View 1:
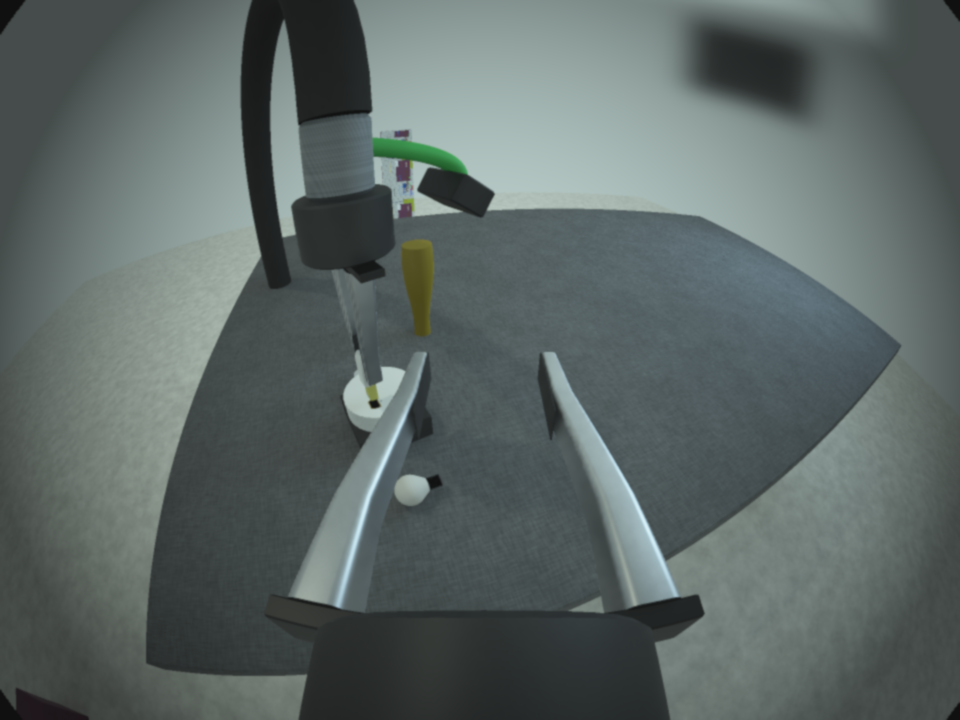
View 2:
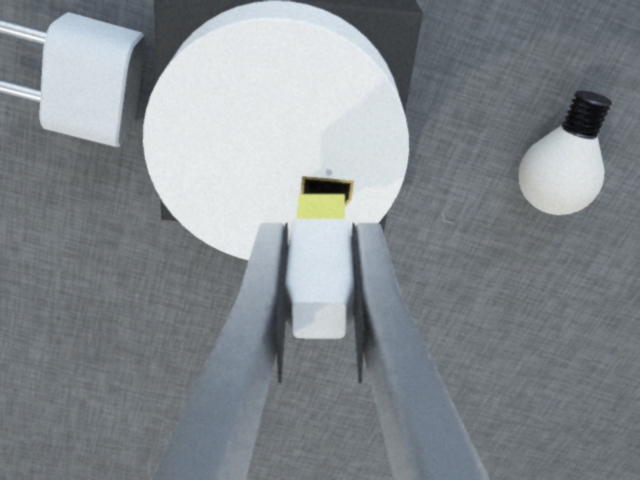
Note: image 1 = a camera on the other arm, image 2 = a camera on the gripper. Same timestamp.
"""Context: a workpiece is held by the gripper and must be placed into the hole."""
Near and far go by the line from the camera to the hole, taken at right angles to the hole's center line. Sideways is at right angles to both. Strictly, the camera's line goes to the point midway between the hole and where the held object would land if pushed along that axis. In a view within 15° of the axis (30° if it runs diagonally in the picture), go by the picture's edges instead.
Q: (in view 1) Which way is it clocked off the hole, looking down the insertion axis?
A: Counterclockwise
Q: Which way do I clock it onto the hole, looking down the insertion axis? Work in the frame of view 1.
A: Clockwise
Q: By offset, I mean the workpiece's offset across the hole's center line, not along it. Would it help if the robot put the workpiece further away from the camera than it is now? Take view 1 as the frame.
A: No
